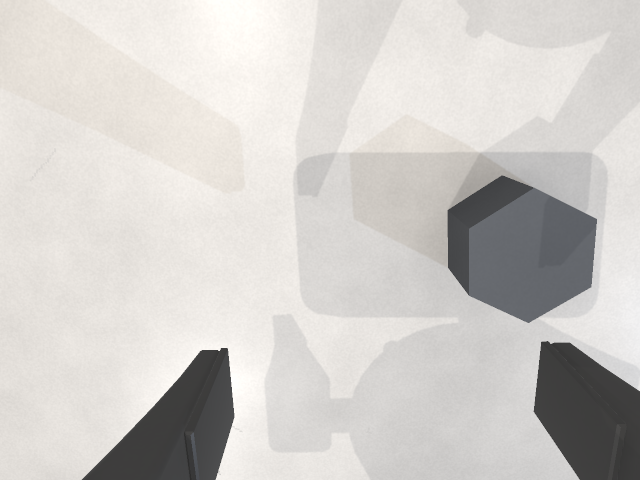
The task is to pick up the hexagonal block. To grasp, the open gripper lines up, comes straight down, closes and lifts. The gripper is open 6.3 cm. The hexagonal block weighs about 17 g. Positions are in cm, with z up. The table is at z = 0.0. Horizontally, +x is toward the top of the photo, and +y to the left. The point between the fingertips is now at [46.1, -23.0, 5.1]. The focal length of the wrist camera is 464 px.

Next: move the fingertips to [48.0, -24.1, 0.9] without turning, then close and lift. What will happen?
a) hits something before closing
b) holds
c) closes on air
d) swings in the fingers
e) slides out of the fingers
a

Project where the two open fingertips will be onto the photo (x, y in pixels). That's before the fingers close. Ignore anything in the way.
[295, 238] and [520, 232]

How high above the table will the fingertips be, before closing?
0.9 cm

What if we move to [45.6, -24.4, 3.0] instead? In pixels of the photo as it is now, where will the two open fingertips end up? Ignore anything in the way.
[303, 351] and [552, 346]
